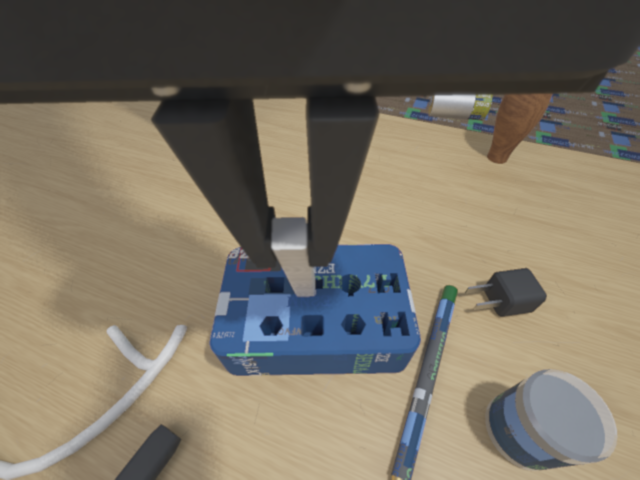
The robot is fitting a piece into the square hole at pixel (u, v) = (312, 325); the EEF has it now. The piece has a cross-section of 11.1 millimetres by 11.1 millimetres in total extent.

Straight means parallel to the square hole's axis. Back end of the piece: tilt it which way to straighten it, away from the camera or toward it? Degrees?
Away from the camera, 19.9°
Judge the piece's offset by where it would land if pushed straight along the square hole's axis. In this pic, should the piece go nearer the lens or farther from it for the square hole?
Nearer
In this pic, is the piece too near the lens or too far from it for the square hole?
Too far
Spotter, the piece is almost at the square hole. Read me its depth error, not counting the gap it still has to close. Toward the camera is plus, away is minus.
-21.6 mm
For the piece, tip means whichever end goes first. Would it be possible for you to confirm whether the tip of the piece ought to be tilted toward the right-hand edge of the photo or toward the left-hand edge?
It ought to be tilted toward the left-hand edge.
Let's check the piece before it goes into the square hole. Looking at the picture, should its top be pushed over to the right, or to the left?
Right
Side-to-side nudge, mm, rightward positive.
2.0 mm
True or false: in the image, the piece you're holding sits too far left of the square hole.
True
